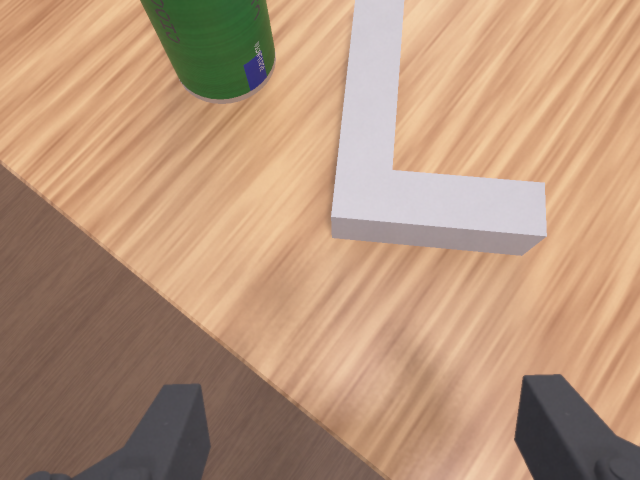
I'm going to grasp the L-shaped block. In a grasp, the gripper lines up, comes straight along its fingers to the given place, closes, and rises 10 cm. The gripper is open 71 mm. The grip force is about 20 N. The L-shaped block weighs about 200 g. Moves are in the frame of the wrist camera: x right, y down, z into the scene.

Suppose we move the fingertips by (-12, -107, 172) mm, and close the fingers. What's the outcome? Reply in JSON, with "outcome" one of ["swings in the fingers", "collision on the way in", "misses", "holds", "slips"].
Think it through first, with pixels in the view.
Open fingertips: (255, 126) and (376, 122)
Their height above the table: 16 mm
Way in: a finger hits the L-shaped block at (393, 146).
Answer: {"outcome": "collision on the way in"}
